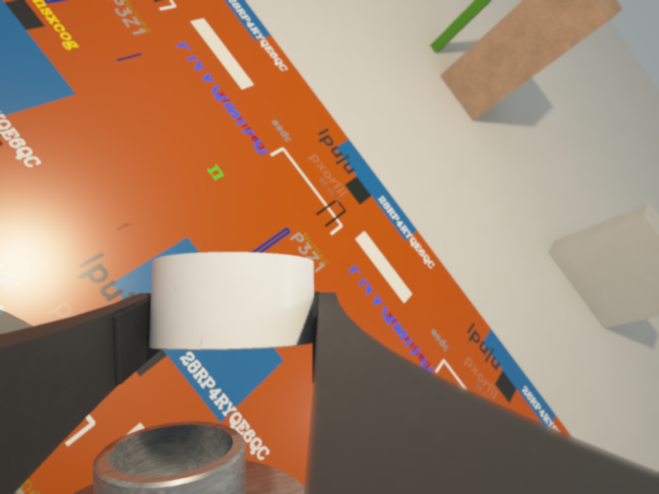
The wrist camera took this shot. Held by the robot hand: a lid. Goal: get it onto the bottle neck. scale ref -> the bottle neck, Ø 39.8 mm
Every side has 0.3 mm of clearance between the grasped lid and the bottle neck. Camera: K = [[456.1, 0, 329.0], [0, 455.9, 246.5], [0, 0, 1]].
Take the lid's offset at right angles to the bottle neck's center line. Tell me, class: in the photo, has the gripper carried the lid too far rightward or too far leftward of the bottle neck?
It has carried it too far rightward.
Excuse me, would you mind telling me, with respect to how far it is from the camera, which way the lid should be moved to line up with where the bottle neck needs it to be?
Farther from the camera
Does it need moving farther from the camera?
Yes.
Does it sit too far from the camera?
No.
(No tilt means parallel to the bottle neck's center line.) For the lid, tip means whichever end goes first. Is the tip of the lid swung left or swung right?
It's swung left.
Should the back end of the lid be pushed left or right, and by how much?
Left, 2°
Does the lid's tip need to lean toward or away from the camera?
It needs to lean away from the camera.
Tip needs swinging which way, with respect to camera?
Away from the camera.
